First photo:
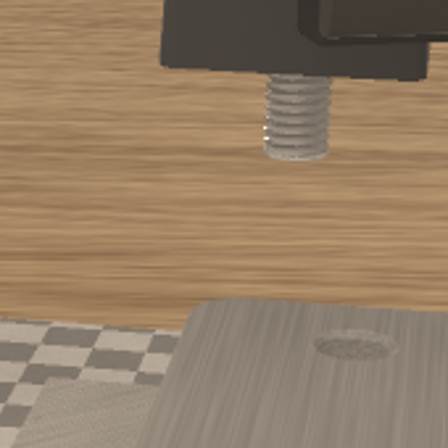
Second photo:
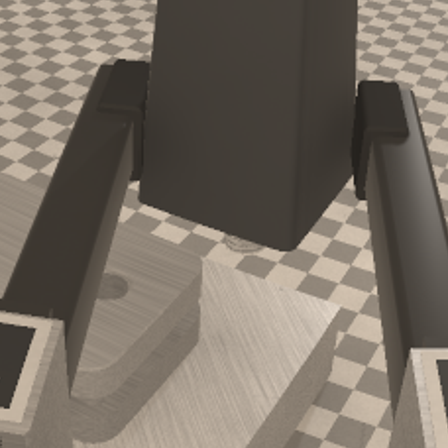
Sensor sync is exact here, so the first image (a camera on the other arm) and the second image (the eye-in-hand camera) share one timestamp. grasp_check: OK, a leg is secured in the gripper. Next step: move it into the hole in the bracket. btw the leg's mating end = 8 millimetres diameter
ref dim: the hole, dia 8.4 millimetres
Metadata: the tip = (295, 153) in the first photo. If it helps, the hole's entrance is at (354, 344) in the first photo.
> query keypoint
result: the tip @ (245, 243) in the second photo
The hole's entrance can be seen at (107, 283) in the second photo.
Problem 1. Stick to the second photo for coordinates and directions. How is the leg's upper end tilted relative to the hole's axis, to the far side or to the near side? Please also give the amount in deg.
Far side, 1 degree
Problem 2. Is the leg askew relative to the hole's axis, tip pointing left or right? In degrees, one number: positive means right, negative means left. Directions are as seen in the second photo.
+1
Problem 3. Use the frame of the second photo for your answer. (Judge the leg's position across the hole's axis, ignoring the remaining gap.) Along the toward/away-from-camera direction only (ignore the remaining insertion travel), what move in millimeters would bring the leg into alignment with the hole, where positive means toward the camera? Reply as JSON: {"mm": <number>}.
{"mm": -4}
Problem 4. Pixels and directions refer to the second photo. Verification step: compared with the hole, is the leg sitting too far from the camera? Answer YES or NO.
NO
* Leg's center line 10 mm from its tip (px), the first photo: (300, 69)
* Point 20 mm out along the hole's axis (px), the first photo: (367, 167)
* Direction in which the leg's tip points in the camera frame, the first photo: [-0.02, 0.88, 0.47]
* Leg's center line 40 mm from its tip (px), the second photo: (257, 50)
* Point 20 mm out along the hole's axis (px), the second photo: (105, 202)
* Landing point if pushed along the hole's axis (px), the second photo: (241, 301)
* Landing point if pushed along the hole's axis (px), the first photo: (288, 269)
